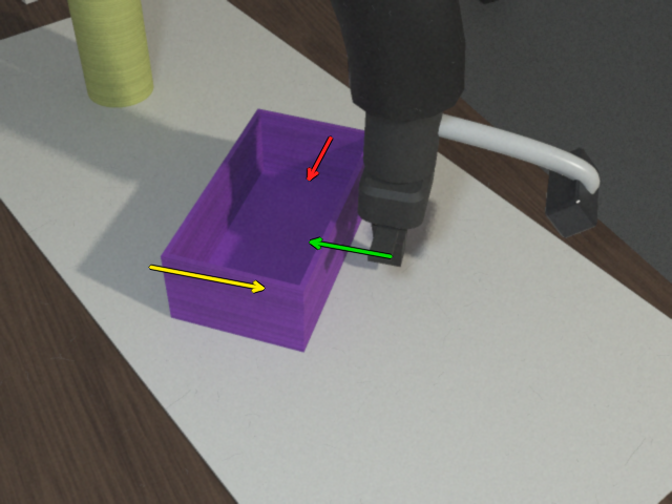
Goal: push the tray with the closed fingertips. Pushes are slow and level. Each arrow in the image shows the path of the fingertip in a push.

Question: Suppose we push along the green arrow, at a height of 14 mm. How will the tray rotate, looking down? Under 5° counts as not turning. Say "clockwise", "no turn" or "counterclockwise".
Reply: no turn
